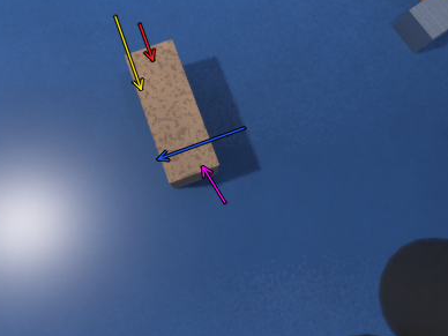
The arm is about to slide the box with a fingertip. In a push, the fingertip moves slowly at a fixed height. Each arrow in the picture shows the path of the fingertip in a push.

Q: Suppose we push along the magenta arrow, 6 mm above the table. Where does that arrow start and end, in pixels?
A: From (225, 202) to (202, 166)

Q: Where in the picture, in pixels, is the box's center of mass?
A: (173, 118)

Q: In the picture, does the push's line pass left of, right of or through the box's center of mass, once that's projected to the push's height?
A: Through it

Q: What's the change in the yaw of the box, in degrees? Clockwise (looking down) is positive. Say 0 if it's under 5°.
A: 0
